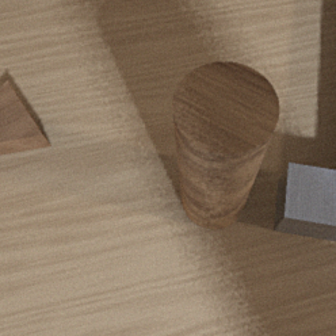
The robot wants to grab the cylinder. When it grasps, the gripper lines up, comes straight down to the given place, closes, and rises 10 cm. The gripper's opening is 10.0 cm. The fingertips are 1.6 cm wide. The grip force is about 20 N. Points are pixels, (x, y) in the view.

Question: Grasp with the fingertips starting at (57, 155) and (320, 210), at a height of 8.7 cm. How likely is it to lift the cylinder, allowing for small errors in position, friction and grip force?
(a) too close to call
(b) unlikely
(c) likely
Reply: b
